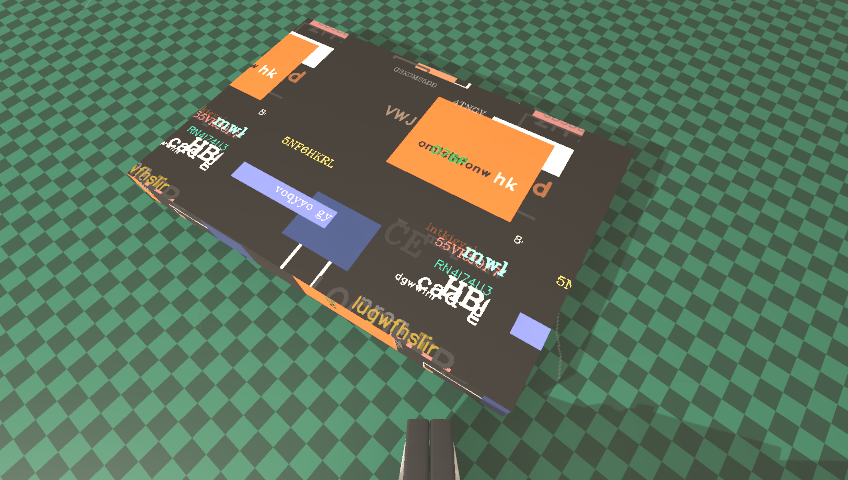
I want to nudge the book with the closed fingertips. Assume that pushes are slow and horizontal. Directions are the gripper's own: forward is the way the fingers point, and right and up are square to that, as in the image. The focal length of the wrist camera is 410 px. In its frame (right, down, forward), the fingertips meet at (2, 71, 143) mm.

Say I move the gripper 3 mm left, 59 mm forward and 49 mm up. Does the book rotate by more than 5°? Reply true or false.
true
